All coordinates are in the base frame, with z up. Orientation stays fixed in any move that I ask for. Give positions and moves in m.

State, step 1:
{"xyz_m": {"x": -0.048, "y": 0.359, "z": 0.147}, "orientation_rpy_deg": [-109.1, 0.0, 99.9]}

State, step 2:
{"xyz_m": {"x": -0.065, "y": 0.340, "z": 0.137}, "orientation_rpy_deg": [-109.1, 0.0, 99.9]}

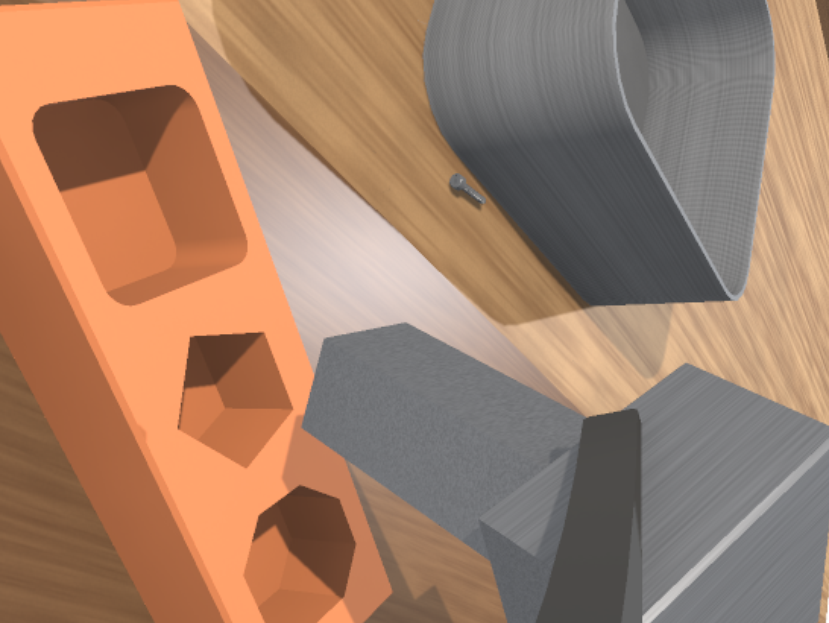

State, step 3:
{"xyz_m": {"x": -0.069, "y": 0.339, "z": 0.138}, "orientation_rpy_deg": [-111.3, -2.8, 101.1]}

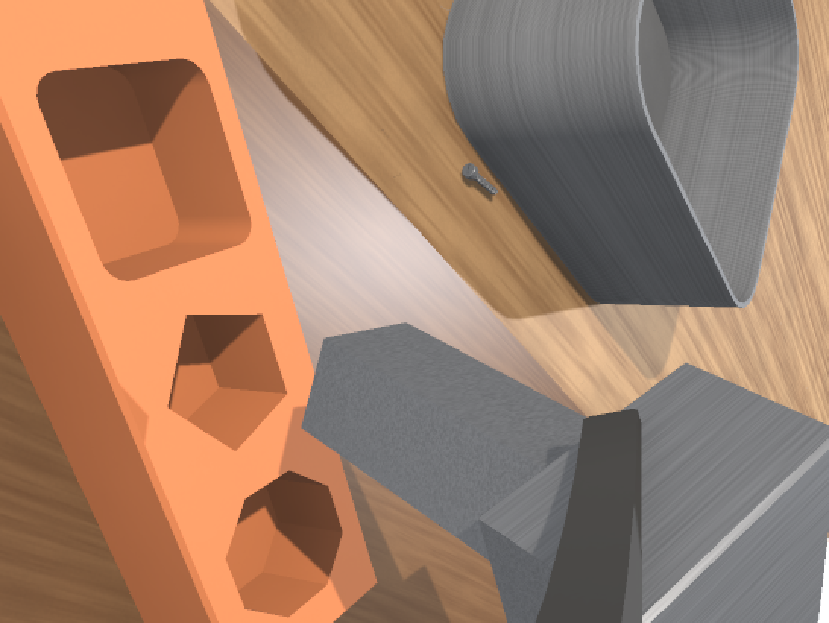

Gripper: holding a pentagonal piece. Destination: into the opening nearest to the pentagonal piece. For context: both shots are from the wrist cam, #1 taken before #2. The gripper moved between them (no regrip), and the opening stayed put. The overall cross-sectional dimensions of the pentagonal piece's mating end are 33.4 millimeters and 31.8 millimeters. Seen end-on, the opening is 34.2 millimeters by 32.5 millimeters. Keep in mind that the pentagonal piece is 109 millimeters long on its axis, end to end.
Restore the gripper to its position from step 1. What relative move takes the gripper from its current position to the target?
{"x": 0.021, "y": 0.020, "z": 0.009}
